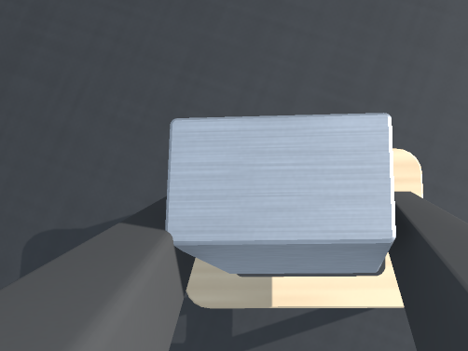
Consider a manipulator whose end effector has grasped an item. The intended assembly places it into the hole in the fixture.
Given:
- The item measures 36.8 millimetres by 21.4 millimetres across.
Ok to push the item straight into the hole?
No. Move the item 2 mm up in the image. Then slide it straight in.
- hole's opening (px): (308, 229)
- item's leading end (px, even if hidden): (301, 229)
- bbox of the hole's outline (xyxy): [232, 183, 385, 277]
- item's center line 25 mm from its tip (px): (293, 211)
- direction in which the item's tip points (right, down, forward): [0.08, 0.23, 0.97]
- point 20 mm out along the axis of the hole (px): (303, 217)
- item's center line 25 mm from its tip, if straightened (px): (293, 211)
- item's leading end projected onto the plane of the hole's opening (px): (305, 237)
